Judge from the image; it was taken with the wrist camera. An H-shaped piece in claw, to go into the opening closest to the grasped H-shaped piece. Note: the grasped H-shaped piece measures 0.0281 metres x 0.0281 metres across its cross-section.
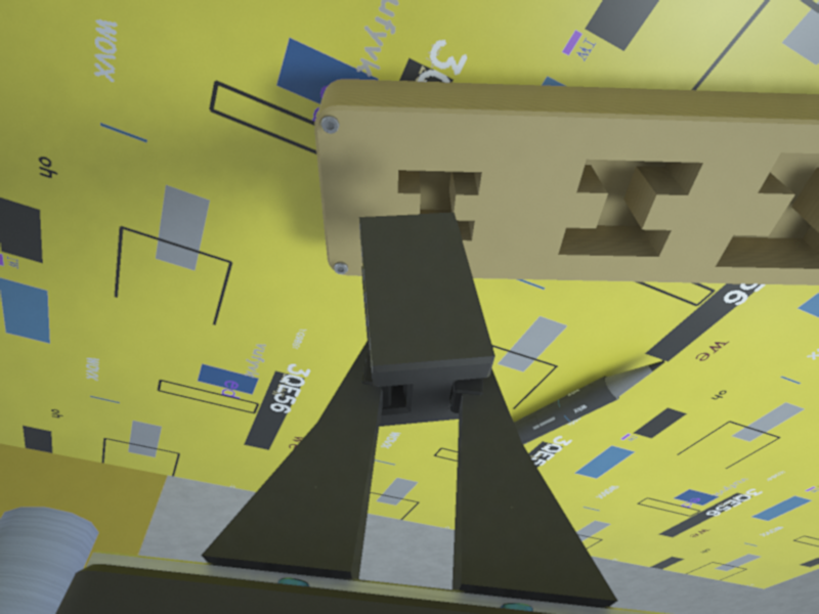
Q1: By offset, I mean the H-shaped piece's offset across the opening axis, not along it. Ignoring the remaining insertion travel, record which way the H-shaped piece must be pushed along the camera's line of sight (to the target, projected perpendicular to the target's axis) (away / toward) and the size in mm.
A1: Away, 5.3 mm
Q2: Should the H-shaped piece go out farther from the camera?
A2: Yes
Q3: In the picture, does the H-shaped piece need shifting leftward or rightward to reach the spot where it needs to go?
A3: It needs shifting rightward.
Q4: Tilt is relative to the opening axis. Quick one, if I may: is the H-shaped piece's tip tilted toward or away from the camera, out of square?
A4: Toward
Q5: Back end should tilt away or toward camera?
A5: toward
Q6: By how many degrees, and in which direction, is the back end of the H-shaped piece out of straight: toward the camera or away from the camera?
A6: 7°, away from the camera
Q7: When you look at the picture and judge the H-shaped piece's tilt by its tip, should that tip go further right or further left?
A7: The tip should go further right.
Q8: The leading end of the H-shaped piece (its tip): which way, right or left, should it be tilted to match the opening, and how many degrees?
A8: Right, 6°
